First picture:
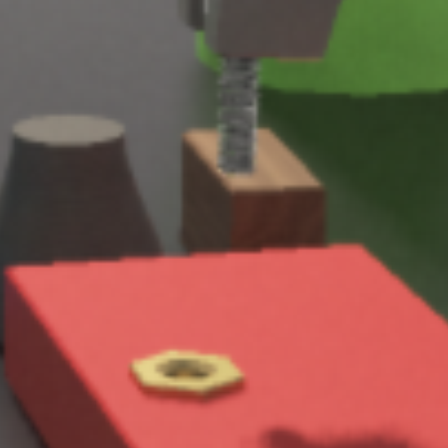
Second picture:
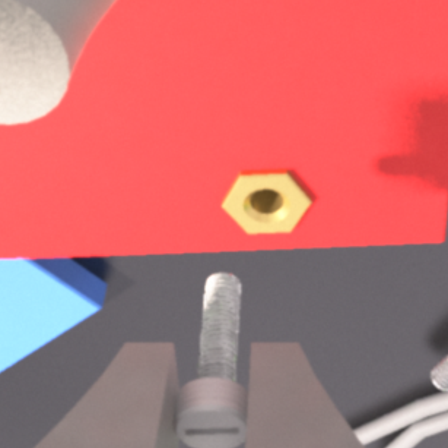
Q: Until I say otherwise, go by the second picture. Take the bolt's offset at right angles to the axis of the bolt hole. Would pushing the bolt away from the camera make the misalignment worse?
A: No
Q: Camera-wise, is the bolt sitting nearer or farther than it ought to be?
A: nearer
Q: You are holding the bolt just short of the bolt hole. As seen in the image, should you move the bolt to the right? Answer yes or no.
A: Yes
